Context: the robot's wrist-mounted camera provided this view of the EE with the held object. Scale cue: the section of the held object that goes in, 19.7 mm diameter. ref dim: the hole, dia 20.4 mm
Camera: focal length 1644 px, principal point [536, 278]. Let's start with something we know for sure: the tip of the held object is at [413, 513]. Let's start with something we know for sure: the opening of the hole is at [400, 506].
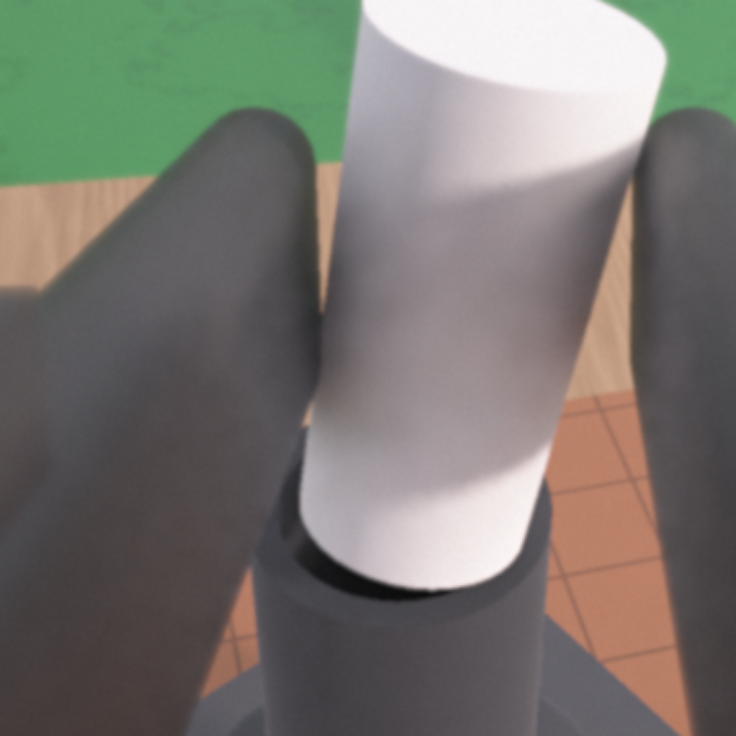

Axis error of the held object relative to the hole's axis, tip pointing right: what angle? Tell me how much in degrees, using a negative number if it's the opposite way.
-10

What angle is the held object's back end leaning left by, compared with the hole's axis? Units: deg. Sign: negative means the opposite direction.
-10

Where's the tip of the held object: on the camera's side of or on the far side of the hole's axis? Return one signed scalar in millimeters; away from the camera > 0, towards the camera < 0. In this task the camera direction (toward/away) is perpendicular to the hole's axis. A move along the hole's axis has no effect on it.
-4.1

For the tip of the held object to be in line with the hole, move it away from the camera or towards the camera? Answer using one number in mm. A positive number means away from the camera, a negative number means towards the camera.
4.1

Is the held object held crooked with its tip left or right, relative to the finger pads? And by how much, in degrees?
12° left

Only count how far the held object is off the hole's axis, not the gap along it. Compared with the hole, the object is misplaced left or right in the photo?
Right

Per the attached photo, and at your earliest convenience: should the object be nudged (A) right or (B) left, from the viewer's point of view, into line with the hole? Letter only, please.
B

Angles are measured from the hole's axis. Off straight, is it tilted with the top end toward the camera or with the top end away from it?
Top away

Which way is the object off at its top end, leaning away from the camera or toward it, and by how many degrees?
Away from the camera, 10°

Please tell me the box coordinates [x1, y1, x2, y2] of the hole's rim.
[277, 421, 521, 602]

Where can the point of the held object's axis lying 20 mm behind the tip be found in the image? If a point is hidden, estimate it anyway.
[457, 301]

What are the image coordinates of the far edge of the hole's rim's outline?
[400, 421]

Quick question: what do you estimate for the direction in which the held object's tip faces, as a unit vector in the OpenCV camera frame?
[-0.20, 0.86, 0.47]

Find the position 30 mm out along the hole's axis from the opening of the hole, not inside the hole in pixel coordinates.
[398, 222]

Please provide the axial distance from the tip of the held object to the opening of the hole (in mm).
3.7

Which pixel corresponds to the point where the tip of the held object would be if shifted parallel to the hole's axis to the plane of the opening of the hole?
[413, 543]
